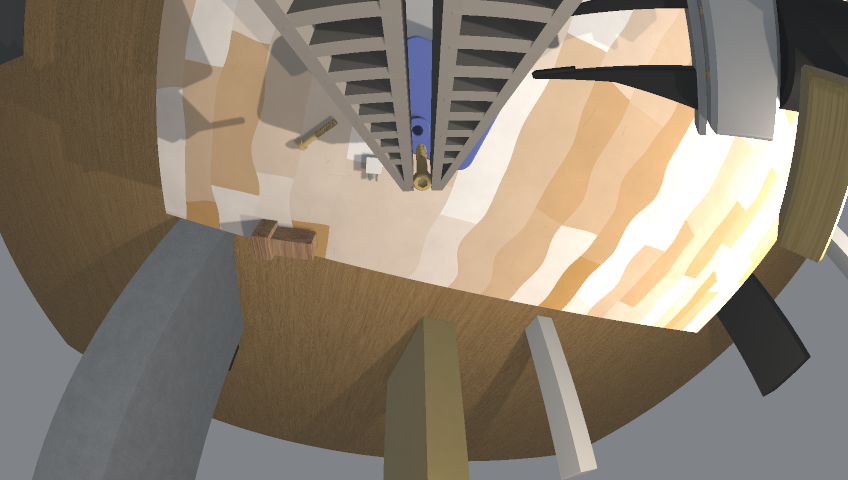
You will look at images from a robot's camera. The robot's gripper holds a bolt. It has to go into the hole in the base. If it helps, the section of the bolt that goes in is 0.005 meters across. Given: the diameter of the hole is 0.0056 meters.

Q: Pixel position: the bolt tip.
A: (421, 148)
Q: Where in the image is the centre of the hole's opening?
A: (417, 130)
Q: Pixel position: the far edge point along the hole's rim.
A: (417, 135)
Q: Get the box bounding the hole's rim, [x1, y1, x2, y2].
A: [411, 125, 422, 135]
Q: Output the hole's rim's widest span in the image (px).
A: 11 px
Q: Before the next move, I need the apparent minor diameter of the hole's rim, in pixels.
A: 10 px
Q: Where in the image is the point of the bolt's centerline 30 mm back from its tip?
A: (422, 178)
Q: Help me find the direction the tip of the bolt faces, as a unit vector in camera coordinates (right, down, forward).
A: [-0.02, -0.66, 0.75]
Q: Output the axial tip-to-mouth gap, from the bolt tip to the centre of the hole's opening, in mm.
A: 17.2 mm
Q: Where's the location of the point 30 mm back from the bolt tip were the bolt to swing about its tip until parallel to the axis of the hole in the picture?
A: (422, 174)
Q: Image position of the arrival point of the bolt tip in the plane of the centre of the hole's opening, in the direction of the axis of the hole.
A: (420, 137)
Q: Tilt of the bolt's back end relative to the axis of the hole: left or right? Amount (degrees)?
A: 0°
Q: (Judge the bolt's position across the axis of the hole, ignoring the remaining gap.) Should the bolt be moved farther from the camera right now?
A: No
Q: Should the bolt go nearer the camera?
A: Yes
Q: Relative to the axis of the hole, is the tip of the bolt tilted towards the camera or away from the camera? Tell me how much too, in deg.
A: Towards, 4°
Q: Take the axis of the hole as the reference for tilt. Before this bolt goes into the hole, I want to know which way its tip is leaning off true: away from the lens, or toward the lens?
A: Toward the lens
